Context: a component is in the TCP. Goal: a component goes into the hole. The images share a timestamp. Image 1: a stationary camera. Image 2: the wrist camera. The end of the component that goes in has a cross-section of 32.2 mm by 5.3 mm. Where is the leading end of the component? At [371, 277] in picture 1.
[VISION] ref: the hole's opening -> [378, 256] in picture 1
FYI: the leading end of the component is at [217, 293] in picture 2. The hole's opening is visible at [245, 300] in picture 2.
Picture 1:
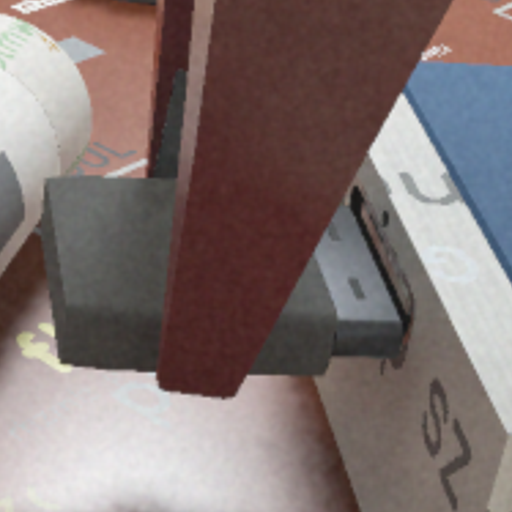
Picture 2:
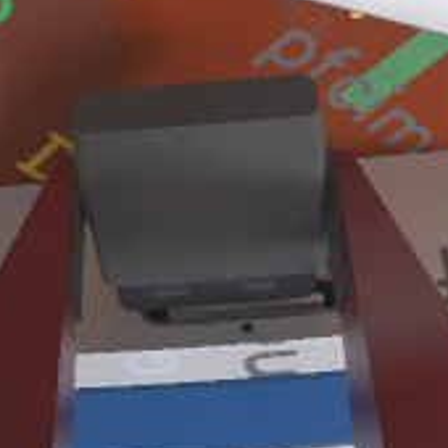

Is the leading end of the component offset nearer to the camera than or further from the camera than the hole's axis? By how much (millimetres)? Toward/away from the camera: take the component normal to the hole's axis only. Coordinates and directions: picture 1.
3.6 mm nearer
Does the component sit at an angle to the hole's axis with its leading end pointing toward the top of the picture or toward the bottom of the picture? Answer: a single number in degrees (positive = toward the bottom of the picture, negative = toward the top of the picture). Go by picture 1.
0
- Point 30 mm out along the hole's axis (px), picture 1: [153, 248]
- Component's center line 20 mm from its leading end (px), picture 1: [220, 272]
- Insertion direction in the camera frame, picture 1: [0.99, 0.03, 0.16]
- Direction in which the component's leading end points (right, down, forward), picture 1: [0.99, 0.03, 0.16]
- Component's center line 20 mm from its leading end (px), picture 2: [207, 210]
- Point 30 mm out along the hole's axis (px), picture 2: [234, 173]
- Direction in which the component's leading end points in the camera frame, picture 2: [0.10, 0.76, 0.64]
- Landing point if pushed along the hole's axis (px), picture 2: [218, 300]
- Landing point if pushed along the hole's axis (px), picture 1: [385, 278]
